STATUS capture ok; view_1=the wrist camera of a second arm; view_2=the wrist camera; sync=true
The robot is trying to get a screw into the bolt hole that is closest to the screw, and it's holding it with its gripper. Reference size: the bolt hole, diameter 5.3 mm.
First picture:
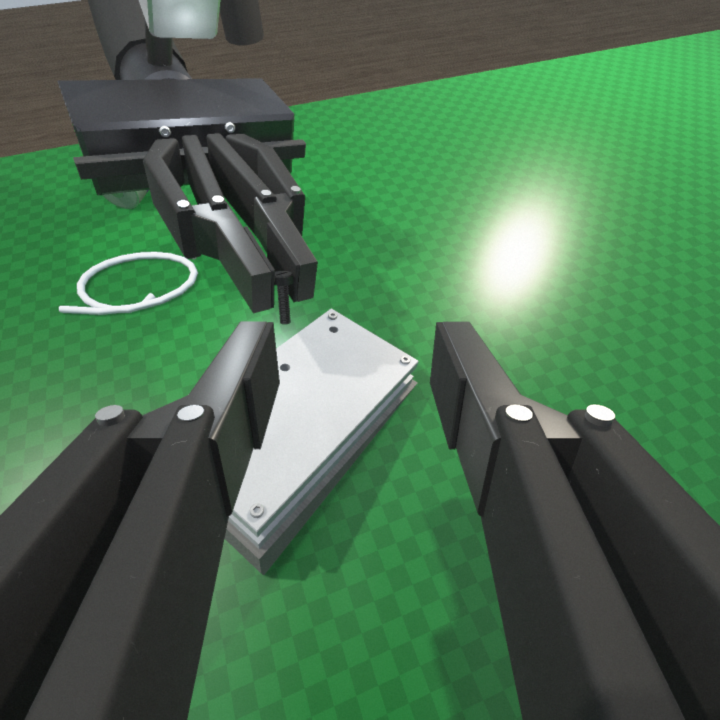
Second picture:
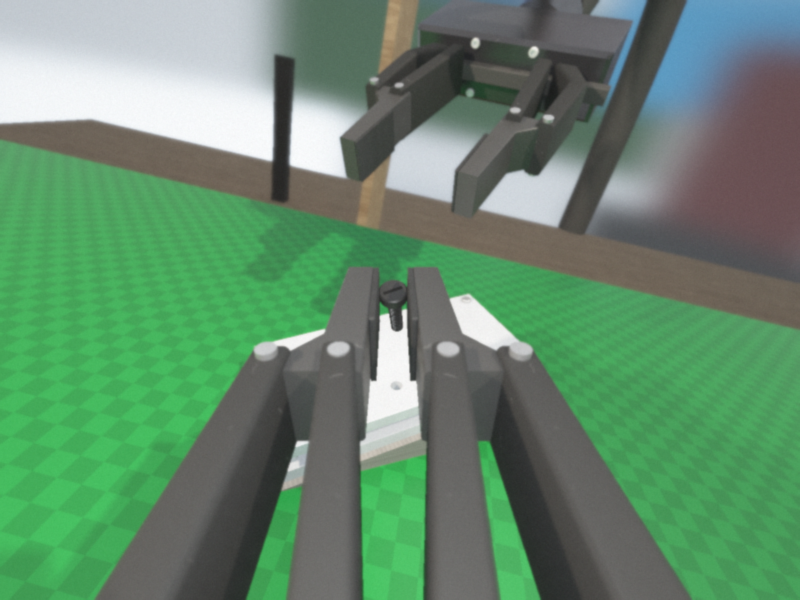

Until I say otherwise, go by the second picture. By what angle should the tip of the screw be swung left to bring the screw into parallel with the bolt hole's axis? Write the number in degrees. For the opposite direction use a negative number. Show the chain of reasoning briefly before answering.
Tip at [397, 326]
20 mm back along its center line: [393, 294]
If it were straight, that would be at [397, 280]
The difference has a component of 4.1 px left
At about 2.99 px/mm, that's 4.1 / 2.99 = 1.4 mm
Its rear end leans asin(1.4 / 20) = 4° that way, so its tip points right
So: +4
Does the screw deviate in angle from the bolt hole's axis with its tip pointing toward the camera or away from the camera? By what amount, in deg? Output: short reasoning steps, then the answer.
If it were straight, the screw would be seen about 52° from end-on
It's seen about 32° from end-on
Its rear end leans 52 - 32 = 20° toward the camera, so its tip points away from the camera
So: away, 20°
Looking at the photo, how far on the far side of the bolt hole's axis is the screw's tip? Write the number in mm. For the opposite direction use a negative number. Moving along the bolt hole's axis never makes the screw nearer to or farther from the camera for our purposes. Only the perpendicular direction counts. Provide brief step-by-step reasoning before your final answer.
The second picture: tip at [397, 326], bolt hole at [396, 385]
The first picture: tip at [285, 322], bolt hole at [285, 367]
Let g be the gap along the axis, d the offset away from the second picture's camera, and s the offset to the right in the second picture
s ≈ 0.0 mm
In the second picture it looks 21.4 mm out along the axis: 0.68 g + 0.74 d = 21.4
In the first picture it looks 20.1 mm out along the axis: 0.66 g - 0.69 d - 0.29 s = 20.1
Solving: g = 31.0 mm, d = 0.5 mm
So: +0.5
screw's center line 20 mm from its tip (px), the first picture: [282, 279]
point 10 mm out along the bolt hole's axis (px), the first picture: [285, 353]
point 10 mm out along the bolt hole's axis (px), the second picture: [396, 368]
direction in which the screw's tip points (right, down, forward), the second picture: [0.07, 0.57, 0.82]
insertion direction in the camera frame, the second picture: [0.00, 0.82, 0.58]
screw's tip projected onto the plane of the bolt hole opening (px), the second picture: [396, 384]
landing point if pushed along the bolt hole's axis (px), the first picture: [285, 368]
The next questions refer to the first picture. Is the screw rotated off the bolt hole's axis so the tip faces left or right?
right
